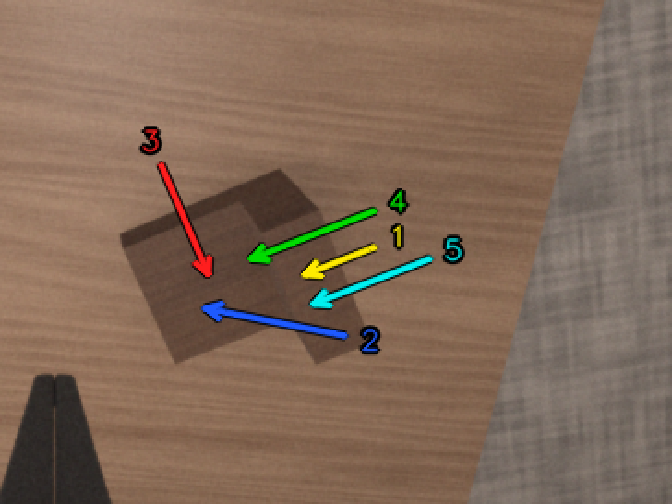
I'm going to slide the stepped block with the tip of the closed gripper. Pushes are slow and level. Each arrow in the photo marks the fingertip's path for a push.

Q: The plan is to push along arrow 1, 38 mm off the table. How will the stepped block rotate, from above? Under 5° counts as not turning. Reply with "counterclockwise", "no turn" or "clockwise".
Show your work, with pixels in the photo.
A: The push goes from (374, 247) to (305, 274).
In the photo, it goes mostly left.
The center of mass is at (254, 267). Projected to the push's height, it's at (268, 290).
The push's line passes through the center of mass.
Pushing left, through the center of mass, slides it with almost no turn.
Answer: no turn
